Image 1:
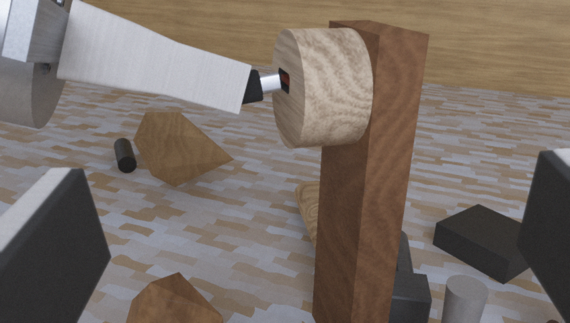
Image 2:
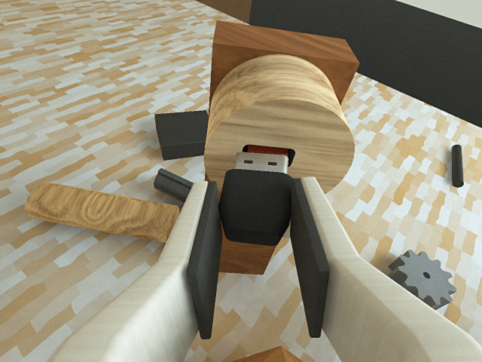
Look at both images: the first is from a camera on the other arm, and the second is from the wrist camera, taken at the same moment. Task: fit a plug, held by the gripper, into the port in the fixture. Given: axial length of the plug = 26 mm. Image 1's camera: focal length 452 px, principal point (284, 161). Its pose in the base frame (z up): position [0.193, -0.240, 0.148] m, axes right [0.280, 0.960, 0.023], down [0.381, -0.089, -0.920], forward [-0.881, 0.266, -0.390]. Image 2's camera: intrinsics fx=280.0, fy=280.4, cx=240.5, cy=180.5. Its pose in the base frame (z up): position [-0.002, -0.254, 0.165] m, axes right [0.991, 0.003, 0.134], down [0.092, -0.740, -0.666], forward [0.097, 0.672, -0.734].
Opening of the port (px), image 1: (283, 80)
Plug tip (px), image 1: (278, 80)
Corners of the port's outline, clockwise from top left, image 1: (278, 66), (289, 74), (289, 95), (278, 85)
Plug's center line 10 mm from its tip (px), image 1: (254, 85)
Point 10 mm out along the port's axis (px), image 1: (260, 81)
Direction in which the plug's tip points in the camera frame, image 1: [0.98, -0.20, 0.08]
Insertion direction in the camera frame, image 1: [0.96, -0.09, 0.27]
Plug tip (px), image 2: (261, 160)
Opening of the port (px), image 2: (267, 156)
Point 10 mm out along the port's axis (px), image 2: (269, 179)
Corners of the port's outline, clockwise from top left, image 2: (243, 143), (297, 149), (289, 168), (239, 163)
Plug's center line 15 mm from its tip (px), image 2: (256, 202)
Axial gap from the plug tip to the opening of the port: 1.8 mm
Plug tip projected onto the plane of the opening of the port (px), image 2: (261, 157)
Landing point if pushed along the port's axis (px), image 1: (282, 80)
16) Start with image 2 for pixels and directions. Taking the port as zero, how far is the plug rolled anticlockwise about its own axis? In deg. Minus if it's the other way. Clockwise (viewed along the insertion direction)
+11
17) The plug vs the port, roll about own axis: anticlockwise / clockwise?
Anticlockwise
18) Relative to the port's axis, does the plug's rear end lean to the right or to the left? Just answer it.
Left
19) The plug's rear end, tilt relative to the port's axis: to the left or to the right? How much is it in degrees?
Left, 9°
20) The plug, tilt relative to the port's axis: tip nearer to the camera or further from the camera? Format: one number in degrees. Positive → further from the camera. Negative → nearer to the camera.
-8
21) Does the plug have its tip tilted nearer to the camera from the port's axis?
Yes
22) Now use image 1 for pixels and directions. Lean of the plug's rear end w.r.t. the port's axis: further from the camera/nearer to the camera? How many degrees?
Further, 9°
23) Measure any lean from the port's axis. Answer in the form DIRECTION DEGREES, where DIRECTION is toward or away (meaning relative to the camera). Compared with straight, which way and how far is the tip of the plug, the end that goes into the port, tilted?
toward 9
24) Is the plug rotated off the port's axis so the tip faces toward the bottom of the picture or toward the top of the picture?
Up
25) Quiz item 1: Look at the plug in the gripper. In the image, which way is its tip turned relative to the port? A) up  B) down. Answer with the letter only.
A
